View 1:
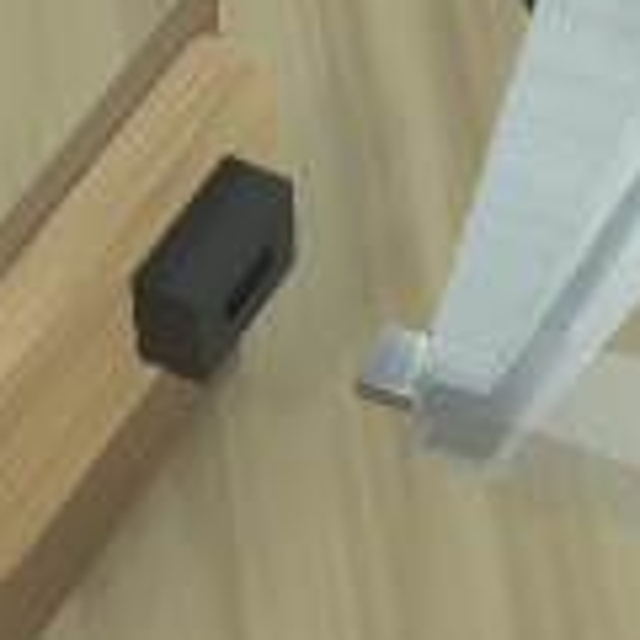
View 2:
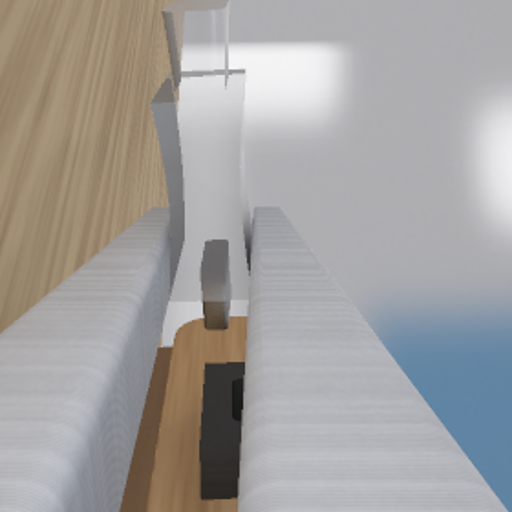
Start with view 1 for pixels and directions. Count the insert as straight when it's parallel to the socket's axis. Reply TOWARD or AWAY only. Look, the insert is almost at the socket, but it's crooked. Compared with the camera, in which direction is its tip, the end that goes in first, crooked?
TOWARD
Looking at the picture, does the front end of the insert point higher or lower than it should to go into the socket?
lower
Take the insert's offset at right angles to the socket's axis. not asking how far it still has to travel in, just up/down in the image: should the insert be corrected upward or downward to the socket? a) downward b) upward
b
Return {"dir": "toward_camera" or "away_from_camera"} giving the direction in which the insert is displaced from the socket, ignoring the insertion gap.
{"dir": "away_from_camera"}
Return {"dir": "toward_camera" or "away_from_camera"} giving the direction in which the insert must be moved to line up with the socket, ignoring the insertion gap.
{"dir": "toward_camera"}
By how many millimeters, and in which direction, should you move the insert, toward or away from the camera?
5.0 mm toward the camera
